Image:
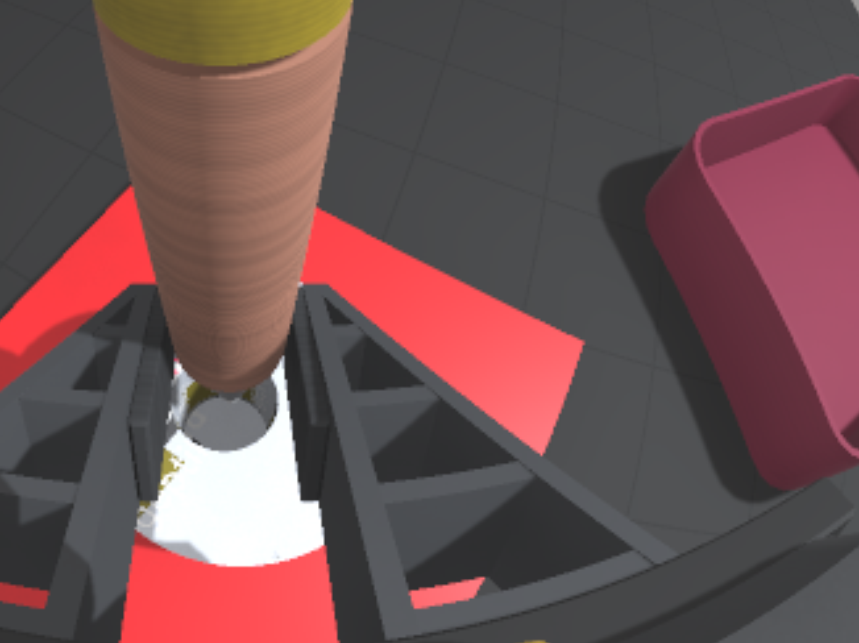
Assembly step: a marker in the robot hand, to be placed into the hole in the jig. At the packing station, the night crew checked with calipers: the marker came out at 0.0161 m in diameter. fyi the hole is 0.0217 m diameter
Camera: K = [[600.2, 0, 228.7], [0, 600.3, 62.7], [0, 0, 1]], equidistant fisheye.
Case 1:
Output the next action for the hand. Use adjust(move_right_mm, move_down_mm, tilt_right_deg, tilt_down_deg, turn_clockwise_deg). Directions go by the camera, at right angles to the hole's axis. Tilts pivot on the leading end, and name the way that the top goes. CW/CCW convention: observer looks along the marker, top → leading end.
adjust(-1.2, 0.1, 0, 0, 0)

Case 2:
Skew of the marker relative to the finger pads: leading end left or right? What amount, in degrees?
0°
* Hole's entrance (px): [224, 400]
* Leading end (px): [230, 400]
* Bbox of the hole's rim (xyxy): [170, 351, 278, 451]
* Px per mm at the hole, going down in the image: 4.6
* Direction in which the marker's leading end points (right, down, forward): [0.01, 0.72, 0.70]
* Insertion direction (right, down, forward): [0.00, 0.71, 0.70]
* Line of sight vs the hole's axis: 13°

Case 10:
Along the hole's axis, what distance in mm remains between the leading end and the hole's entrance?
Unclear from nearly end-on: probably 0 to 9 mm. A look from the side would settle it.
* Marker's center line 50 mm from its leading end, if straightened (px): [231, 310]
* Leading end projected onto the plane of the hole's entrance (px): [230, 400]
